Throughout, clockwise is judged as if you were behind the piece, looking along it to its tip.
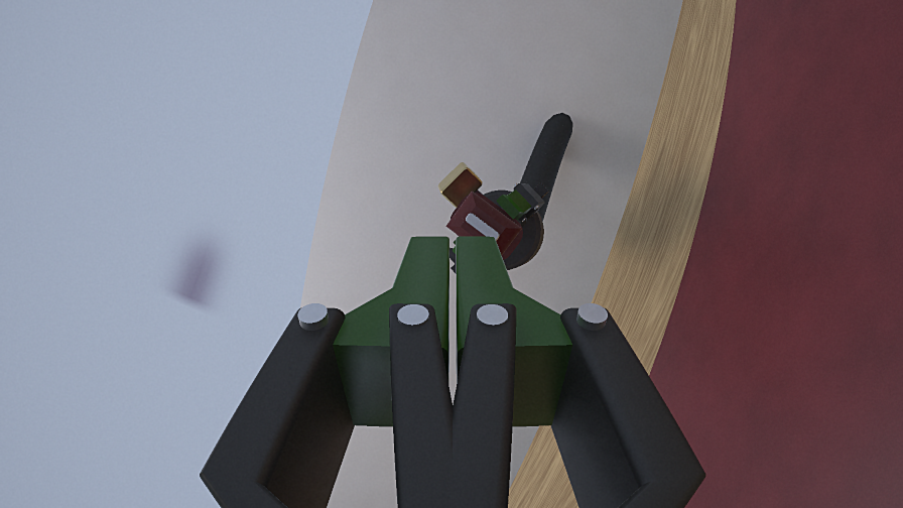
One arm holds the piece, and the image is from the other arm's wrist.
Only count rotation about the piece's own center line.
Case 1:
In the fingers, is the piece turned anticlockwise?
No
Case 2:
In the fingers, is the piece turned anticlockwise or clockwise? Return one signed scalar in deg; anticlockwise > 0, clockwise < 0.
-10
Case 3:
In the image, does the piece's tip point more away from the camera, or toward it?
Toward
